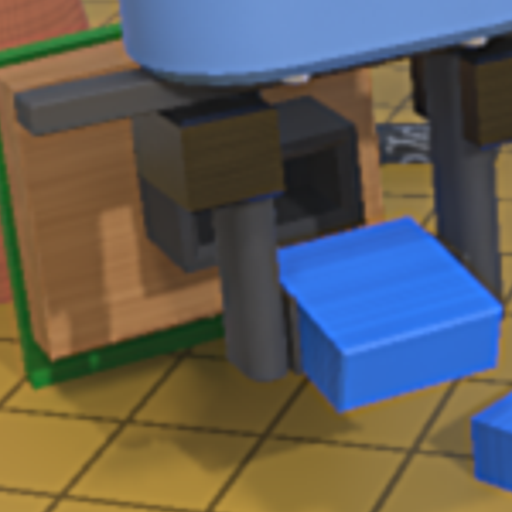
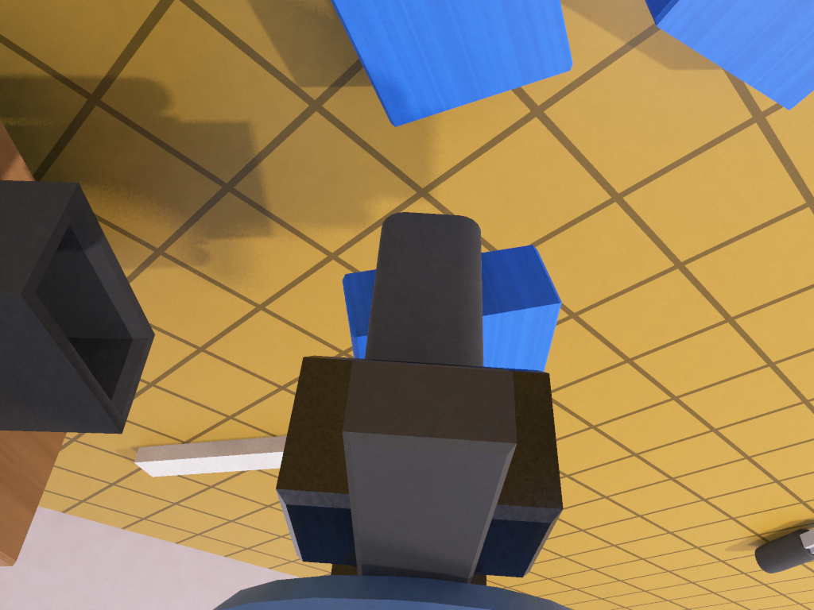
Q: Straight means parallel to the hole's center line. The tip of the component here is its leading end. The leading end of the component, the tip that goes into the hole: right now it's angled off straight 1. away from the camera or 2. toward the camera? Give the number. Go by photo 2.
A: 2
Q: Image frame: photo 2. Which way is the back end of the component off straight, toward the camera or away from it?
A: Away from the camera, by 5°.
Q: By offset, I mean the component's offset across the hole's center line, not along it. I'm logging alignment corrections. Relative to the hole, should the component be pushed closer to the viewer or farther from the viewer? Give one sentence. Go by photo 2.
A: It should be pushed closer to the viewer.
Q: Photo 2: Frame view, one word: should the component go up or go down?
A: up
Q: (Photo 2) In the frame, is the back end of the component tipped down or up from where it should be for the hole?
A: up
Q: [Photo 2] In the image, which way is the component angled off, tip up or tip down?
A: Tip down
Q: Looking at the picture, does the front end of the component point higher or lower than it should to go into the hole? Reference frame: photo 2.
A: lower
